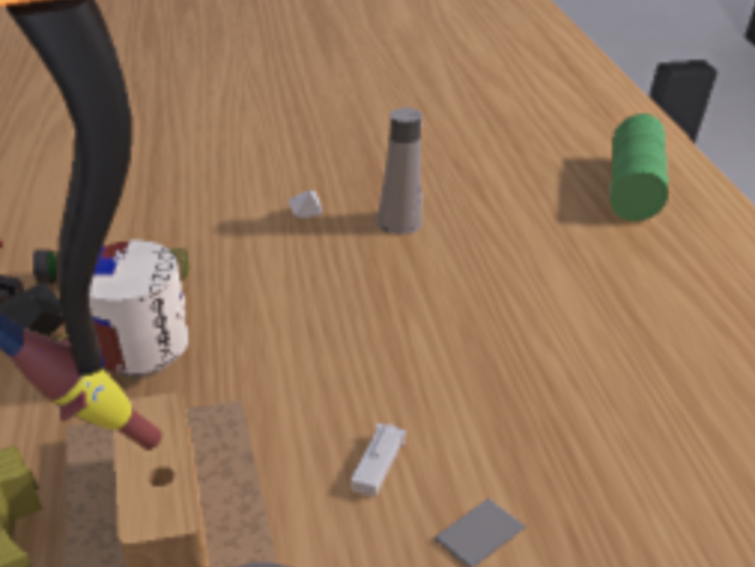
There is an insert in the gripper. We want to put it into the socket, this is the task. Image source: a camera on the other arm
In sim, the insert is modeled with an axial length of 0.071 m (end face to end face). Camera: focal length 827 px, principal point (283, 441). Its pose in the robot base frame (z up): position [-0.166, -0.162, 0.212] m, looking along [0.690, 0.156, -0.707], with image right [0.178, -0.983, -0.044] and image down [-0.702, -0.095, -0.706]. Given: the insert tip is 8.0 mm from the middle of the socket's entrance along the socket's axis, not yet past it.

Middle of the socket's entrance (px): (161, 476)
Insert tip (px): (152, 439)
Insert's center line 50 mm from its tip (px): (23, 347)
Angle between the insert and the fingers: 32.2 degrees
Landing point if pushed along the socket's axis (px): (156, 458)
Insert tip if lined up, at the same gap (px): (157, 458)
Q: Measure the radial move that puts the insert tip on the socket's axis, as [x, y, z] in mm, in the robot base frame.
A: [-7.2, -3.5, 0.0]
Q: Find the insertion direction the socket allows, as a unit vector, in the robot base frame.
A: [0.00, 0.00, -1.00]
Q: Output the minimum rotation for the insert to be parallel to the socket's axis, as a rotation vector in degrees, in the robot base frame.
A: [28, 15, 0]
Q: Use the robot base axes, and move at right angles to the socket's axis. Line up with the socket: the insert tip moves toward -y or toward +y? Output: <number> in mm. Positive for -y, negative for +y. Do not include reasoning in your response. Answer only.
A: 3.5
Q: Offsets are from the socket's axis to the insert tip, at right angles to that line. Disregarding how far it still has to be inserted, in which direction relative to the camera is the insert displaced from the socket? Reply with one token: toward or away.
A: away
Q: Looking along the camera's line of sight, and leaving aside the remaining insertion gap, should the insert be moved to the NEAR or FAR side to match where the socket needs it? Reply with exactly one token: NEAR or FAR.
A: NEAR
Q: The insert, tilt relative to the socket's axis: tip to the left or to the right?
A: Right
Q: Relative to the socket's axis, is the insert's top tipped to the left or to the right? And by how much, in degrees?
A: Left, 32.2 degrees
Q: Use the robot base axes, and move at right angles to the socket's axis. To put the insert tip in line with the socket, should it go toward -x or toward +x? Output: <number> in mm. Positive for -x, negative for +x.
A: 7.2
